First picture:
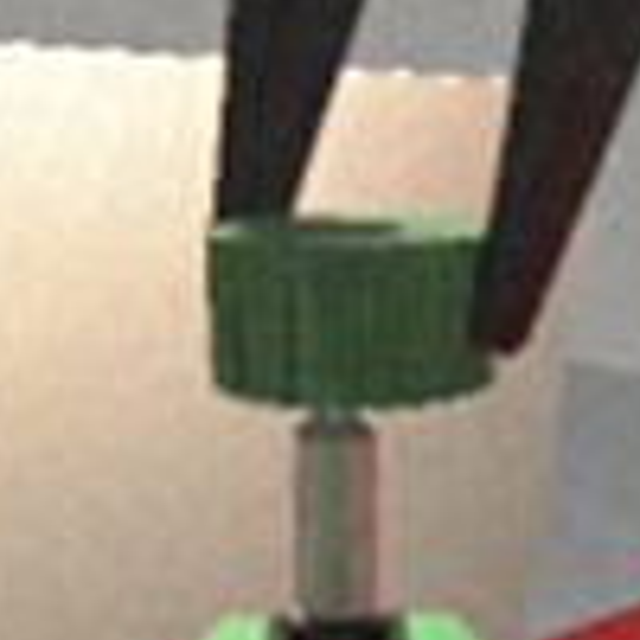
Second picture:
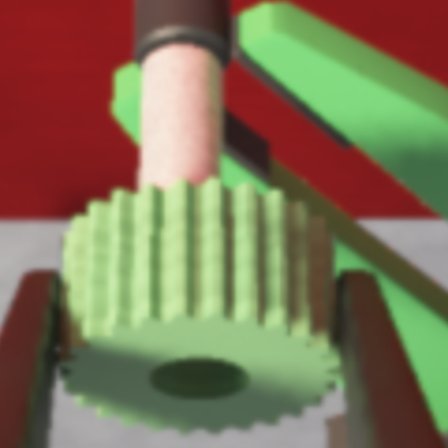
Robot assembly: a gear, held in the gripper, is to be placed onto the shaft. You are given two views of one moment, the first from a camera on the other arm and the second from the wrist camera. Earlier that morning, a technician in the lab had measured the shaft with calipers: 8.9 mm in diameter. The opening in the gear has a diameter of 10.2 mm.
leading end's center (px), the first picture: [352, 380]
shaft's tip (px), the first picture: [334, 419]
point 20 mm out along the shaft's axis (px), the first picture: [330, 216]
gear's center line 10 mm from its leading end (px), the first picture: [351, 278]
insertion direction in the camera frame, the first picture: [0.02, 0.92, 0.38]
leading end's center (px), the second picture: [199, 250]
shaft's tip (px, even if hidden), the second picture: [181, 219]
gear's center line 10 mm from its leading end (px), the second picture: [199, 335]
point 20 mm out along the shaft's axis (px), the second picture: [180, 390]
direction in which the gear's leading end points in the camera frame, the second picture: [0.00, -0.80, 0.59]
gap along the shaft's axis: 4.2 mm
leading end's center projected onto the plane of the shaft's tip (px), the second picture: [199, 217]
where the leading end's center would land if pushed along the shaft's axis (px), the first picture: [353, 420]

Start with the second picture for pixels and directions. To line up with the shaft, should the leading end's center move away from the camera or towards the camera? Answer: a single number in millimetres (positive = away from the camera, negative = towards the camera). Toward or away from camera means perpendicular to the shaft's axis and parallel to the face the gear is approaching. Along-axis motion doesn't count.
0.6

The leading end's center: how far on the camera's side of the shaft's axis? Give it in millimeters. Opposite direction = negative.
0.6

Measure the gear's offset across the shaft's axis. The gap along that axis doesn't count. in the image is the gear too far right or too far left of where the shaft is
too far right

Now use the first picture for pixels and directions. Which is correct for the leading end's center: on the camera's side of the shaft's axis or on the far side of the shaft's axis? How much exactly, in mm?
0.7 mm to the camera's side

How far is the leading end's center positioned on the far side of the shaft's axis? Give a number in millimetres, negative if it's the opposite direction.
-0.7
